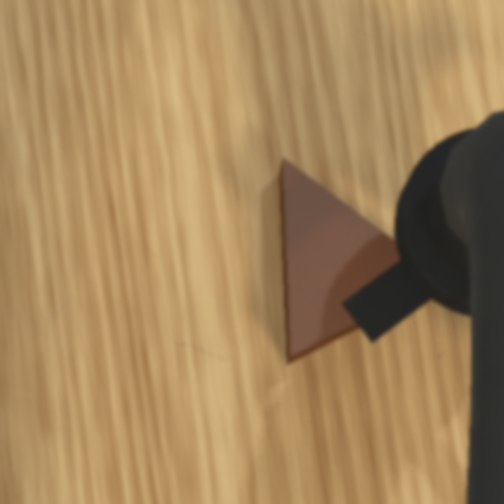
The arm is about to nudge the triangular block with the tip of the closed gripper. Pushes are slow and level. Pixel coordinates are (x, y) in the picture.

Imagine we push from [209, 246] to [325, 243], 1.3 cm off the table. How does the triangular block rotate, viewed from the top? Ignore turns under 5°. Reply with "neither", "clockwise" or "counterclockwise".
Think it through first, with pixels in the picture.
In the picture, it goes mostly right.
The center of mass is at [336, 269].
The push's line passes above the center of mass.
Pushing right, above the center of mass, turns it clockwise.
Answer: clockwise
